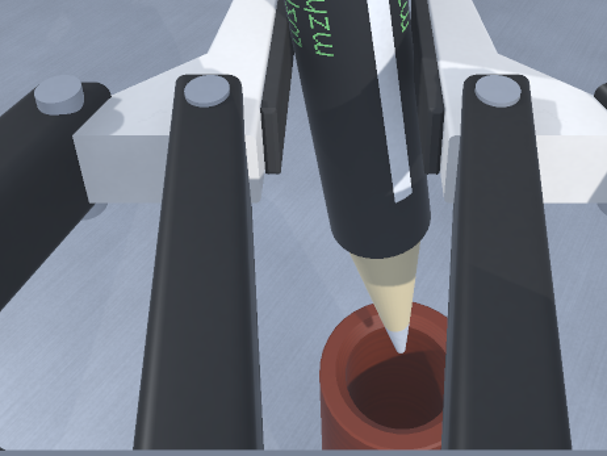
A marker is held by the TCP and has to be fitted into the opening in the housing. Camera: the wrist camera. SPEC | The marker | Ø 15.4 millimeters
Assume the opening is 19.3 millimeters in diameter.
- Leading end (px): [400, 349]
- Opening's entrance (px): [399, 368]
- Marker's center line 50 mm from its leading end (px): [367, 134]
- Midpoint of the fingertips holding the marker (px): [352, 12]
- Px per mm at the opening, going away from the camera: 5.3
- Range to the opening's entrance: 15.1 cm
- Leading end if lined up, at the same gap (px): [400, 350]
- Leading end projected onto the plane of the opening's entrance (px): [399, 367]
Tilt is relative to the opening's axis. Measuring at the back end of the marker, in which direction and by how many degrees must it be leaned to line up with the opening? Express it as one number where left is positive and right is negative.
-7°
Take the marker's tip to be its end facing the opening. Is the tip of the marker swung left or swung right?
It's swung right.
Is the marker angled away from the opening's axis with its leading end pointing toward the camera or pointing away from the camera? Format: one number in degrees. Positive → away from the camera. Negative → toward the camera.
1
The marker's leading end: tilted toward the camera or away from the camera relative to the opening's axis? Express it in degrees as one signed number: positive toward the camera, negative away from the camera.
-1
